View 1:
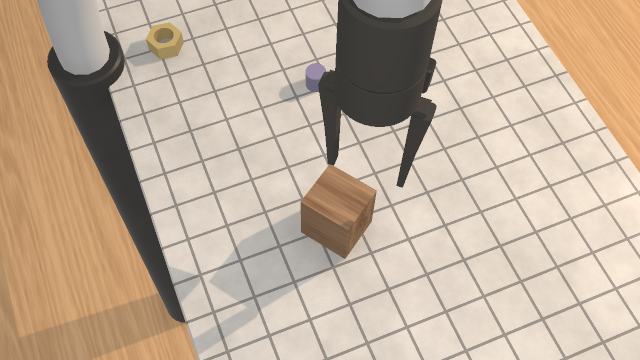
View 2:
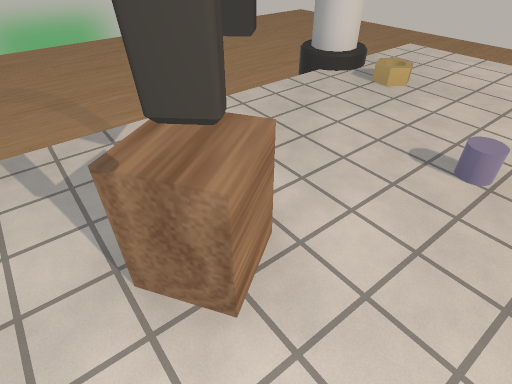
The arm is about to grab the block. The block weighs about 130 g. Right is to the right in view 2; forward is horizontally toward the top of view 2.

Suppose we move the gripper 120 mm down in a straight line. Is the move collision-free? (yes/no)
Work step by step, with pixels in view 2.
Path of the gripper's tip: (218, 63) to (236, 308)
Height above the table: 108 mm to -12 mm
After 37 mm, a finger hits the block at (251, 124).
Answer: no
